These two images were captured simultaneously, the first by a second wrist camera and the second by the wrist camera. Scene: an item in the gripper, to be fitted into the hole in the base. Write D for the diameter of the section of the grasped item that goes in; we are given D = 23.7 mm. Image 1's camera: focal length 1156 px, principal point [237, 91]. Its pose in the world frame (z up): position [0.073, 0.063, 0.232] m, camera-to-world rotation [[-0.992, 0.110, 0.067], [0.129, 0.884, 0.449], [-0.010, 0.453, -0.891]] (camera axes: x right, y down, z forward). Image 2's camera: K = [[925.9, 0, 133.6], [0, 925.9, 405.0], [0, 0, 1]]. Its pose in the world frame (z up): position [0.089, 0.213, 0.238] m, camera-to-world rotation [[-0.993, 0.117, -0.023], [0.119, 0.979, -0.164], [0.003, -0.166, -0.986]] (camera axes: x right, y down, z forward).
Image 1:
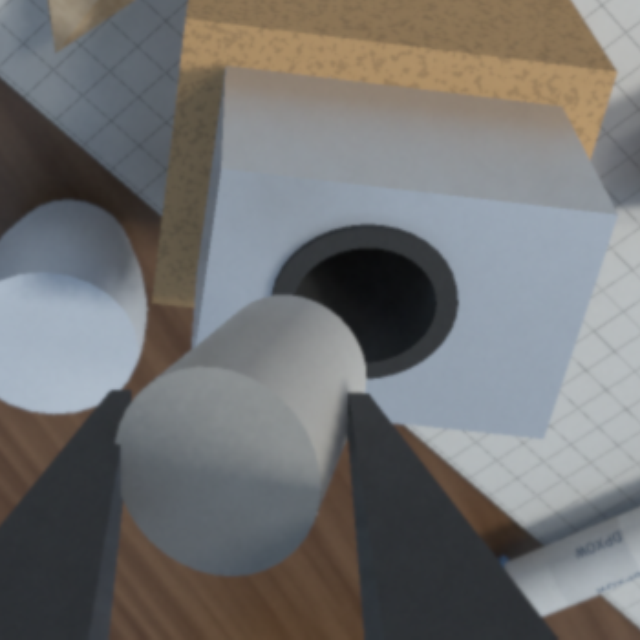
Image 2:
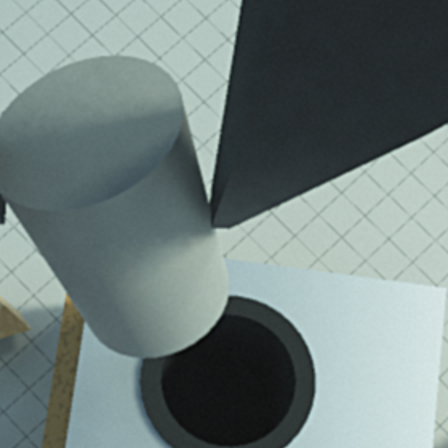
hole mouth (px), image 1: [364, 307]
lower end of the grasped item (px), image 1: [289, 371]
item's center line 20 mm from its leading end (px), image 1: [249, 424]
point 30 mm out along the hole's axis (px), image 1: [383, 436]
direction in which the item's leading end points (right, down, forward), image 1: [0.29, -0.11, 0.95]
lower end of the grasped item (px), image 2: [156, 294]
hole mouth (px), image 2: [228, 379]
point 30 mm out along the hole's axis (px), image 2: [249, 340]
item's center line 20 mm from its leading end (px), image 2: [117, 208]
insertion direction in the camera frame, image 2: [0.00, 0.17, 0.99]
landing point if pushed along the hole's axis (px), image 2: [152, 335]
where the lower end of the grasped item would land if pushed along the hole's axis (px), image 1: [284, 267]
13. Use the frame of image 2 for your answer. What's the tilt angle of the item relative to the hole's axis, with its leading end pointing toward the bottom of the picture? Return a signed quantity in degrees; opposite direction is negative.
20
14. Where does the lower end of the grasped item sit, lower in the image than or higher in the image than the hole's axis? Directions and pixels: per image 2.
higher
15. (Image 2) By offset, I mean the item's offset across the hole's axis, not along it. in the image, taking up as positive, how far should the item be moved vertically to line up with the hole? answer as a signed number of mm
-8.1 mm
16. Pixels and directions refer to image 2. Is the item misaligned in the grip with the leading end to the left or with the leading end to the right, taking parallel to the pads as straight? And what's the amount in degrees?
17° right
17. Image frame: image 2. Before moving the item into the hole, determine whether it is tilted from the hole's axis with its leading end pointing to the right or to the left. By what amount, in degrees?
16° right
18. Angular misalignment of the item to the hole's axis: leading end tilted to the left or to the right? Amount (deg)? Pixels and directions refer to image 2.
16° right
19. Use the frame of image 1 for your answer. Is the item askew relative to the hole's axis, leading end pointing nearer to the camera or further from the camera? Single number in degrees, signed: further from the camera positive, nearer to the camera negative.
22
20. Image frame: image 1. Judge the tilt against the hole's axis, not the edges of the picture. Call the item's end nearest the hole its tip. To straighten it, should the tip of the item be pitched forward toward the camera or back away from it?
The tip should be pitched forward toward the camera.
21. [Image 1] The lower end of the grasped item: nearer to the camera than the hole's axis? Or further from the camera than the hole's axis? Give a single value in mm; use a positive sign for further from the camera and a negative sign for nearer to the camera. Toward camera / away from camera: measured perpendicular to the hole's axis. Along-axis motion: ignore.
-9.5
